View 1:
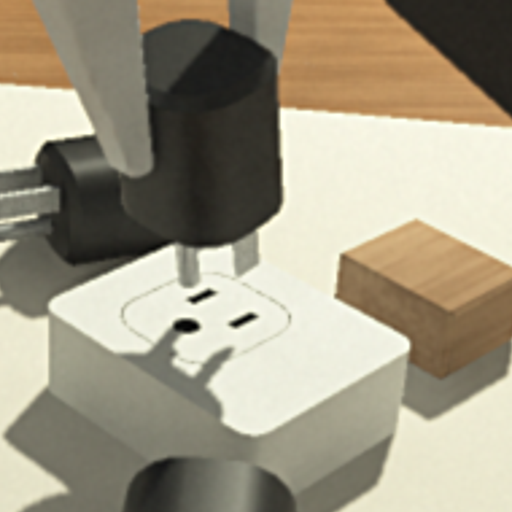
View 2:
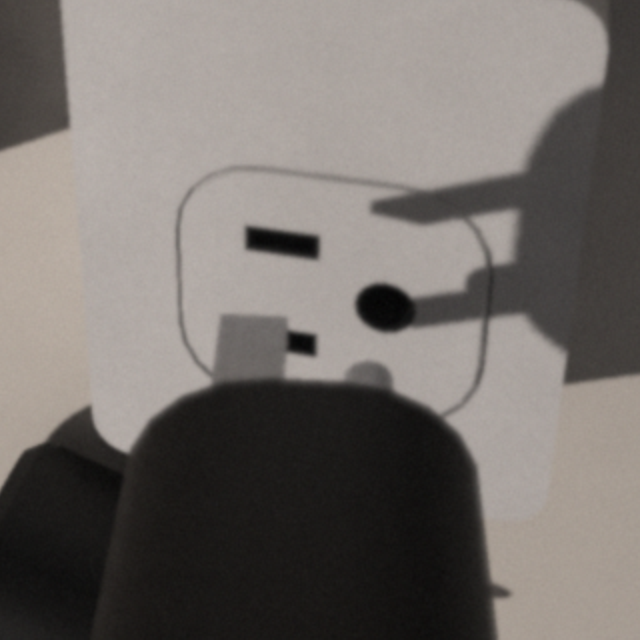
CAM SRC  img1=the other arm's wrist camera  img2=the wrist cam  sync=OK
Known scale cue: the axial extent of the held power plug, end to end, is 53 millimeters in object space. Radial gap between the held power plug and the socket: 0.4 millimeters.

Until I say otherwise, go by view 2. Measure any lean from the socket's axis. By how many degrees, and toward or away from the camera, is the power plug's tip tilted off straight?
3 degrees, away from the camera.
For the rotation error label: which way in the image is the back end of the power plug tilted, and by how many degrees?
Right, 10°
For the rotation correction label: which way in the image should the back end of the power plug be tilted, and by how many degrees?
Left, 10°
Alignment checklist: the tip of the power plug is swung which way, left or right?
left
